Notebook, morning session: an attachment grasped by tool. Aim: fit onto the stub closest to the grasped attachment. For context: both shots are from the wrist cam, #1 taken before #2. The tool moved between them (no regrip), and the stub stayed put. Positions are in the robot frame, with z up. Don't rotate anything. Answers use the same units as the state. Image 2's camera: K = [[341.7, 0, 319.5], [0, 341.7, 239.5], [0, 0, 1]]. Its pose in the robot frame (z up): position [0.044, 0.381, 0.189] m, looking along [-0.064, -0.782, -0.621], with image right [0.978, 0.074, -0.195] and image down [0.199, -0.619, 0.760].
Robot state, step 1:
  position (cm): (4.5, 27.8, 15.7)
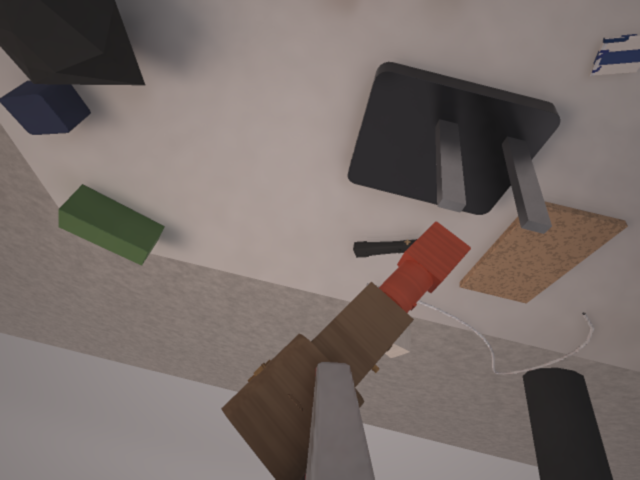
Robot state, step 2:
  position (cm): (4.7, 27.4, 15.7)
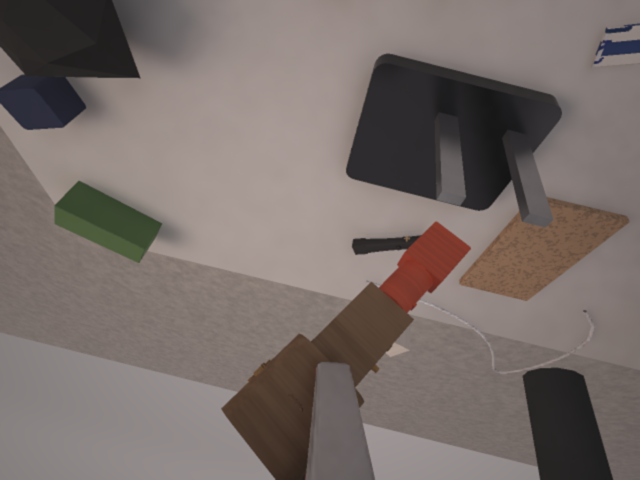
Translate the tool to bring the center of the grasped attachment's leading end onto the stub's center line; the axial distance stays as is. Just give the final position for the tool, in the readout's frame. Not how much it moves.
(4.9, 27.4, 15.7)
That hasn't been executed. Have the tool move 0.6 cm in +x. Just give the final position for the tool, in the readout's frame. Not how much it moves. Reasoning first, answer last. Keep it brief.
Now at (4.7, 27.4, 15.7)
Move by (0.6, 0.0, 0.0)
x: 4.7 + 0.6 = 5.3
y: 27.4 + 0.0 = 27.4
z: 15.7 + 0.0 = 15.7
Answer: (5.3, 27.4, 15.7)
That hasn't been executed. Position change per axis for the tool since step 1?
(0.2, -0.4, 0.0)
